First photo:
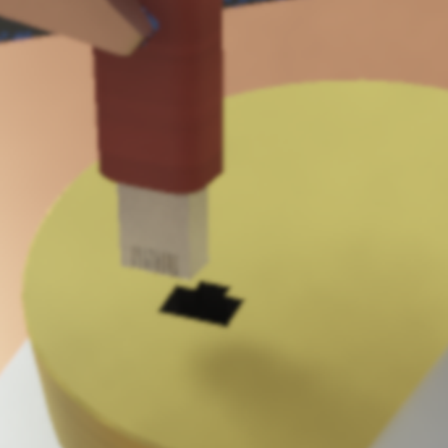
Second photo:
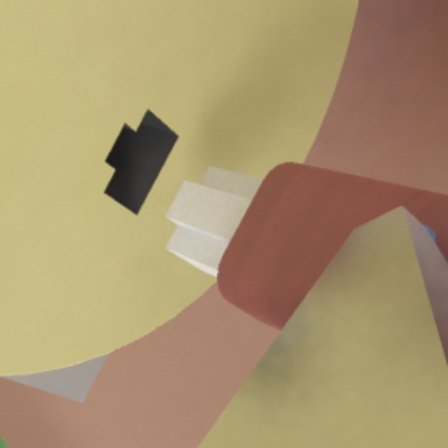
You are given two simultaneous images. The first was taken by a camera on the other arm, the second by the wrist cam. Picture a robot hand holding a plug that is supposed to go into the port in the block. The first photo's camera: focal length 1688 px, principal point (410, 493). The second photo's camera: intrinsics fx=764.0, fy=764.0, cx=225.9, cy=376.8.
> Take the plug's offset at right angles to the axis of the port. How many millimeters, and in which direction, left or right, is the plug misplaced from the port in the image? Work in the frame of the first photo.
5 mm, left
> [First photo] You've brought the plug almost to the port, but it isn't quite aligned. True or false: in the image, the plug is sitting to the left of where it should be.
True
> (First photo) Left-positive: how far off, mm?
5 mm
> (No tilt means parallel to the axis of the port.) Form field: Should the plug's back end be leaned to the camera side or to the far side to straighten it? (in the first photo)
The back end should be leaned 11.8° to the camera side.
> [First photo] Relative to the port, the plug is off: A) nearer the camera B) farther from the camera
A
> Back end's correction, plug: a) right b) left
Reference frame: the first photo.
b
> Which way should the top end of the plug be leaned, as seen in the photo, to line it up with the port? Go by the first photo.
Left
